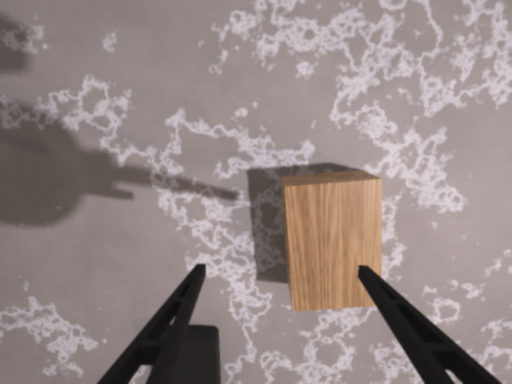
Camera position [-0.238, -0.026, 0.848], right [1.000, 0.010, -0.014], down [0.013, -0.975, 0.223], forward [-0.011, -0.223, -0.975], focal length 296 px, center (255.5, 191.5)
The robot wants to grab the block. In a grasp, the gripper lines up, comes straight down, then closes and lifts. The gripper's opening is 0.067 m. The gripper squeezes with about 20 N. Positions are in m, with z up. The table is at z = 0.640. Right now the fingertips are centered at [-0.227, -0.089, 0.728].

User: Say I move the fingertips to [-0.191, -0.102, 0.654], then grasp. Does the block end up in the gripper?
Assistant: Yes.
